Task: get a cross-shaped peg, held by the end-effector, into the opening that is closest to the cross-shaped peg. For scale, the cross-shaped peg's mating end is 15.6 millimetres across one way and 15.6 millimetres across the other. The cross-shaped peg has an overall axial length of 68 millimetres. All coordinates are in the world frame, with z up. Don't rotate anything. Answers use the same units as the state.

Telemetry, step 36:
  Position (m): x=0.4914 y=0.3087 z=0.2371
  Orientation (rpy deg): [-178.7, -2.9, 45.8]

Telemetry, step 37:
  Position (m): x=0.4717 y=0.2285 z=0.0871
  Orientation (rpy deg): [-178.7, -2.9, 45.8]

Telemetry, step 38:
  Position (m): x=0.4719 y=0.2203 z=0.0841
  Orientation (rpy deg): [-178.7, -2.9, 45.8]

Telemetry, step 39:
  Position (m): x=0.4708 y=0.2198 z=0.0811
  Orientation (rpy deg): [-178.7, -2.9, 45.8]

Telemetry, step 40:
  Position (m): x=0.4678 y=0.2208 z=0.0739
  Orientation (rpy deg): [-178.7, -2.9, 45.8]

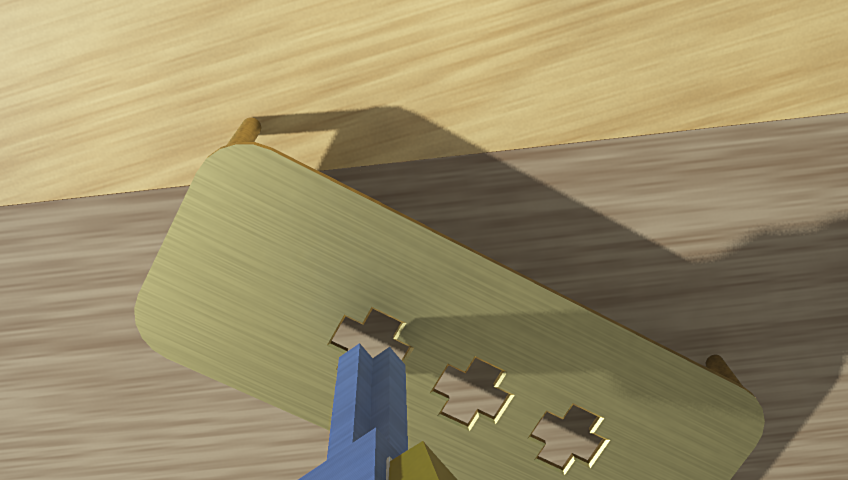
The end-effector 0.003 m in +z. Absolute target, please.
x=0.4678 y=0.2208 z=0.0769
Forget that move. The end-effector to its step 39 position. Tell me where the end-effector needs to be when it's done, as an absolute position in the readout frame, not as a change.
x=0.4708 y=0.2198 z=0.0811
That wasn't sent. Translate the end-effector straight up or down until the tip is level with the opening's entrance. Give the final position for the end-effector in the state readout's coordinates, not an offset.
x=0.4678 y=0.2208 z=0.0624
